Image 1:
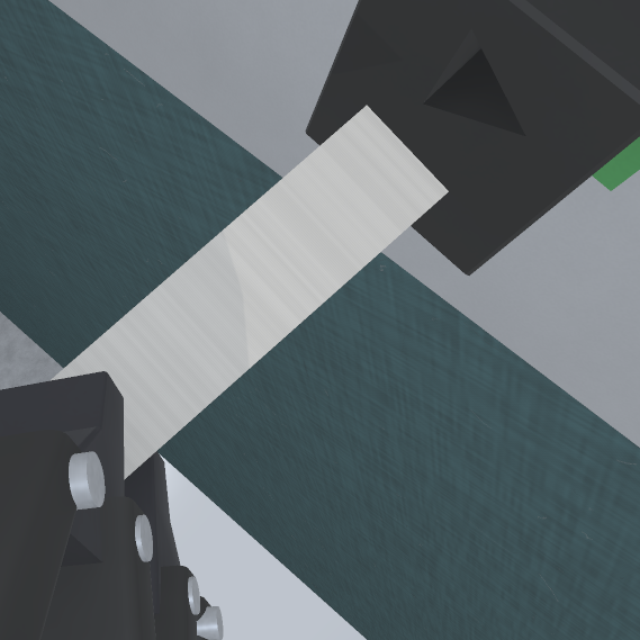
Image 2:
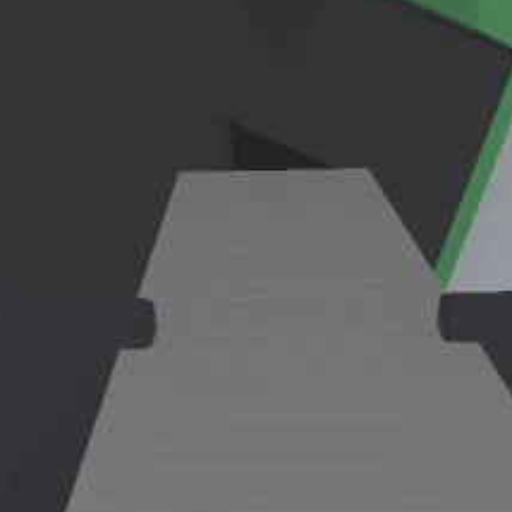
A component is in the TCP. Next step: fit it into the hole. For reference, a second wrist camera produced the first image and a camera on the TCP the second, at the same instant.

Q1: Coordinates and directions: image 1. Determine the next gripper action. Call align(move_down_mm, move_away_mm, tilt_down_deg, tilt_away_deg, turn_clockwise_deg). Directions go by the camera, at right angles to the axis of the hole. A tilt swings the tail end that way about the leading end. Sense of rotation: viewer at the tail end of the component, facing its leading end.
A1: align(0.3, 0.0, 2, 1, 24)
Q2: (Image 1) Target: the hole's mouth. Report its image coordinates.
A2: [471, 91]
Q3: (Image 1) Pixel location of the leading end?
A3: [393, 163]
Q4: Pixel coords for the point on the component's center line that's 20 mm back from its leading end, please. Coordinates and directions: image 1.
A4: [279, 263]
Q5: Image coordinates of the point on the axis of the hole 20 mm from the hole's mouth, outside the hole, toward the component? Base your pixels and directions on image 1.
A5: [363, 194]
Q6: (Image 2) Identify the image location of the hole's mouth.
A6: [274, 201]
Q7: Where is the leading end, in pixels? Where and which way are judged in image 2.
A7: [274, 228]
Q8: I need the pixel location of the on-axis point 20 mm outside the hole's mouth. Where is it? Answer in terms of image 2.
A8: [271, 245]
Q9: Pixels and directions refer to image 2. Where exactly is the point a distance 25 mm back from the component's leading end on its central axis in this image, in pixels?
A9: [281, 289]
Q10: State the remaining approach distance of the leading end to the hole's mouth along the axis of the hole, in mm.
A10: 14 mm
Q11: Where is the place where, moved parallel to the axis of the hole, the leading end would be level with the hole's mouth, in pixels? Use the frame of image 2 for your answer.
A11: [276, 198]
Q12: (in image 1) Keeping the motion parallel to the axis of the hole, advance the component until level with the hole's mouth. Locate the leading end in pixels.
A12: [470, 90]
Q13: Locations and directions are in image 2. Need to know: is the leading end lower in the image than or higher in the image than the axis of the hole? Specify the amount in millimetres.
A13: 0 mm
